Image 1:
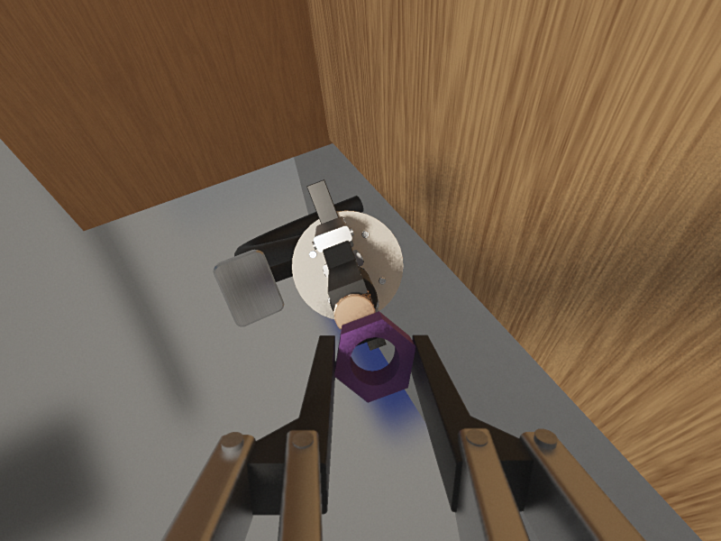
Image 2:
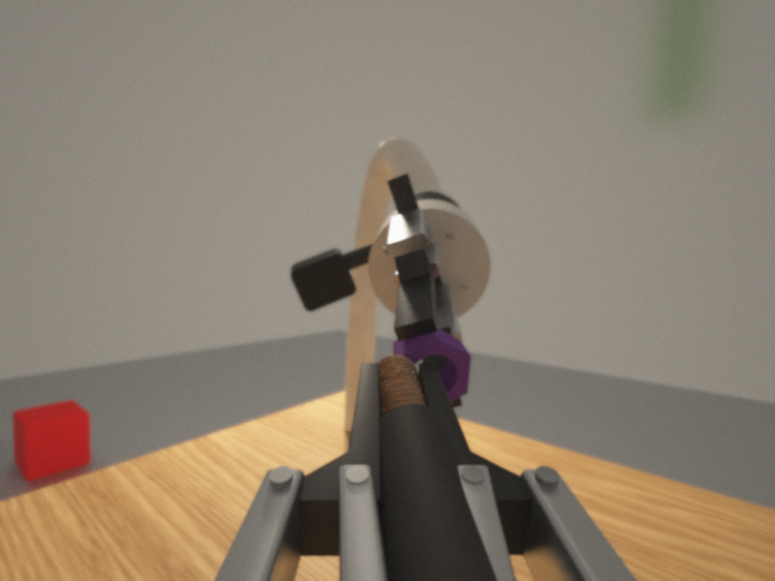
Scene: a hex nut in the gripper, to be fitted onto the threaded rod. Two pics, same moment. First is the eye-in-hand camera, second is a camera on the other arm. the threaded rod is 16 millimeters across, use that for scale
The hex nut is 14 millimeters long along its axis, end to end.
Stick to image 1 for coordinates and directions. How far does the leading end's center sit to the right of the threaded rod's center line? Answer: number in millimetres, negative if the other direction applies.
4
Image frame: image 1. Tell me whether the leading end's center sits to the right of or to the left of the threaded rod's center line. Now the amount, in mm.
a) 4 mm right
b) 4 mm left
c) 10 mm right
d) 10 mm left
a
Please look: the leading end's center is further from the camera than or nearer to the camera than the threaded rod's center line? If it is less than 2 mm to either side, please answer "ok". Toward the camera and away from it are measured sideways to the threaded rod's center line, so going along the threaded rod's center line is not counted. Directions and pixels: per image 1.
further
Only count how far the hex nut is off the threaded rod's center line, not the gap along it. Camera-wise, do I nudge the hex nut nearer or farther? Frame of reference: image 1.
nearer
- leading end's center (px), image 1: (372, 349)
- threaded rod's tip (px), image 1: (355, 315)
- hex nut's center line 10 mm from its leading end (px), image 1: (374, 358)
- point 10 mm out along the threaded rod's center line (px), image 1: (355, 322)
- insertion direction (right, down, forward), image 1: [-0.02, -0.10, 0.99]
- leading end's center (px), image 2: (434, 376)
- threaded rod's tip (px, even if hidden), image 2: (393, 374)
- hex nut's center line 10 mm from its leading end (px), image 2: (428, 363)
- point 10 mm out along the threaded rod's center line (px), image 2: (390, 360)
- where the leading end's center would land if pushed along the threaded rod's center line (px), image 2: (434, 376)
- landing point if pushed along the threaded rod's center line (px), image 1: (372, 349)
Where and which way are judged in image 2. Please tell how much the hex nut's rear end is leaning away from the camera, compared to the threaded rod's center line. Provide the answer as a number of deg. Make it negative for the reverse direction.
0
